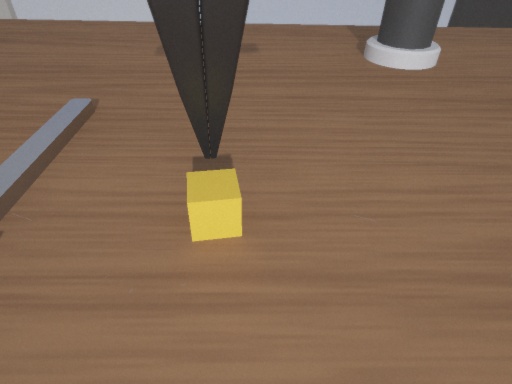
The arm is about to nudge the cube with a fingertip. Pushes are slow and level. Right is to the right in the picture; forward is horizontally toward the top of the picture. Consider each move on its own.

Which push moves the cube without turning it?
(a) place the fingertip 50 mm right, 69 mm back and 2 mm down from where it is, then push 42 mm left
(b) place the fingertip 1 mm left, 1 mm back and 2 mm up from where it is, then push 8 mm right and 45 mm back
(b)

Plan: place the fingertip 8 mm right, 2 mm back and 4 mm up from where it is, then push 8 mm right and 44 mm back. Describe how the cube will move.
It slides, and turns clockwise by about 20° (seen from above).

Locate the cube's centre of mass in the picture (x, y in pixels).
(214, 204)
